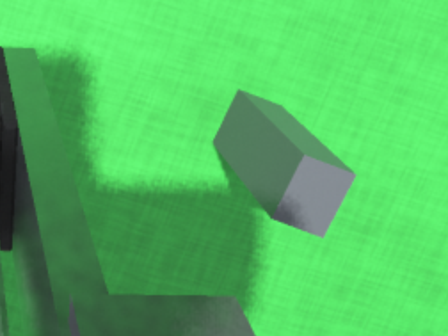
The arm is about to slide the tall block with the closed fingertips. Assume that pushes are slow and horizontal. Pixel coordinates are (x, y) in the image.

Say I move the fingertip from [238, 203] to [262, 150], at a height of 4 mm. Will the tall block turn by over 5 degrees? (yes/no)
yes

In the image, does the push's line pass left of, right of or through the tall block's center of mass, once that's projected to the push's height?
Right of it

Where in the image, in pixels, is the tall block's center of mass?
[276, 156]
